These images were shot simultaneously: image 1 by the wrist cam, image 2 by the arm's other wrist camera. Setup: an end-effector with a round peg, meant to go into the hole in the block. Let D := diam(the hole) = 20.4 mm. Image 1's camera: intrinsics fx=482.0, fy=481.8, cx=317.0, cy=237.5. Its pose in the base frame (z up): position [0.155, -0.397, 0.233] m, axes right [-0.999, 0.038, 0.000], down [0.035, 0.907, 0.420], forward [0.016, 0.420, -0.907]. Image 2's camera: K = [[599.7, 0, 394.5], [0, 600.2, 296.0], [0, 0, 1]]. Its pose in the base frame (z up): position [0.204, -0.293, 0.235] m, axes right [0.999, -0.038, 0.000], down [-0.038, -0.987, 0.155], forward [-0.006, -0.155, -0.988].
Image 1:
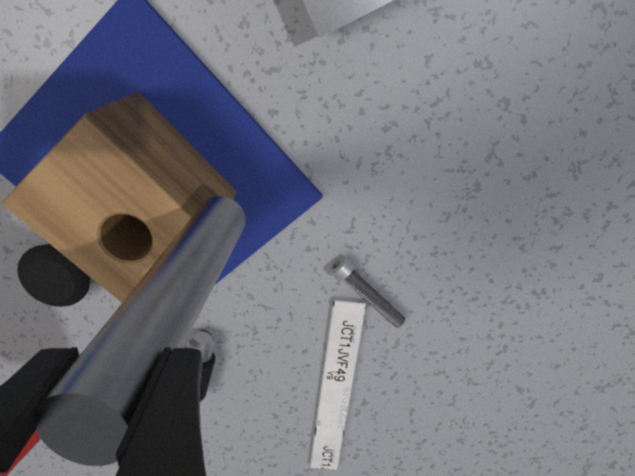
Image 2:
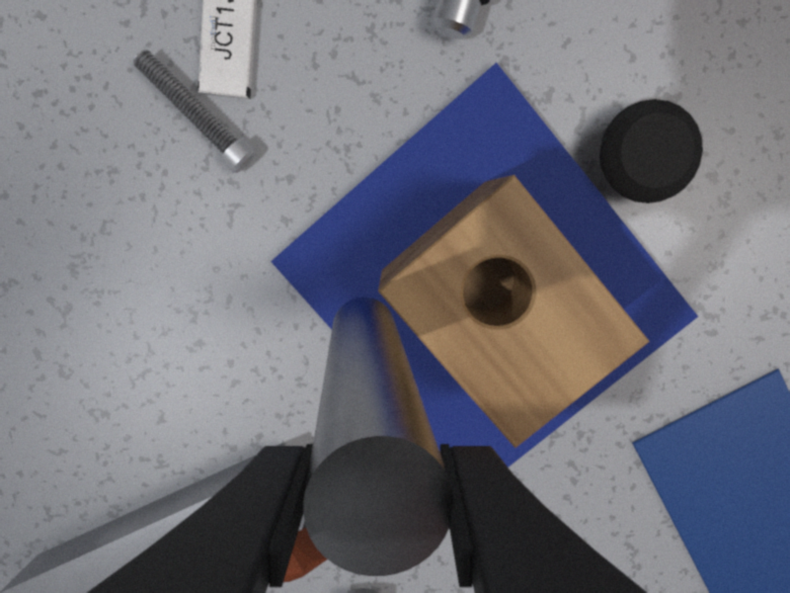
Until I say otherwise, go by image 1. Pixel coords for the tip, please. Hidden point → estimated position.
(221, 218)
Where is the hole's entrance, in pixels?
(125, 238)
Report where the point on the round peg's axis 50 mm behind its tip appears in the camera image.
(178, 285)
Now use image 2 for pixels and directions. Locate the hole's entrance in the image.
(498, 292)
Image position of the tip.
(363, 327)
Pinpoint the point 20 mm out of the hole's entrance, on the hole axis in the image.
(511, 304)
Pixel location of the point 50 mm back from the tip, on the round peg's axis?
(368, 378)
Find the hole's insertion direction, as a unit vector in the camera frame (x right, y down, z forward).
[0.00, -0.15, 0.99]
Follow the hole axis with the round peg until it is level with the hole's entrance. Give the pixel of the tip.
(364, 325)
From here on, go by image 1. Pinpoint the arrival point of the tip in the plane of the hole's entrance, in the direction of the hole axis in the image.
(223, 215)
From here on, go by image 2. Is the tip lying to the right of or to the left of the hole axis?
Left
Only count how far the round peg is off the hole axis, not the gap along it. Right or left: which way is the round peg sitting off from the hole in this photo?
left
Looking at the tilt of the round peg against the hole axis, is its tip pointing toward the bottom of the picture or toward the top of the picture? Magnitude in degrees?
0°
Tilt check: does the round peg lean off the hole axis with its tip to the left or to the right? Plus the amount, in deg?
Left, 4°
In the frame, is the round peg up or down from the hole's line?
It's down from the line in the frame.
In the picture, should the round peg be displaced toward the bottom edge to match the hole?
No
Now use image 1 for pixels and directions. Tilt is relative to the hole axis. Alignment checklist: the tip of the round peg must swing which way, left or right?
left
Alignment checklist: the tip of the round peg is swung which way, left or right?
right
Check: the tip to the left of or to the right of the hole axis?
Right
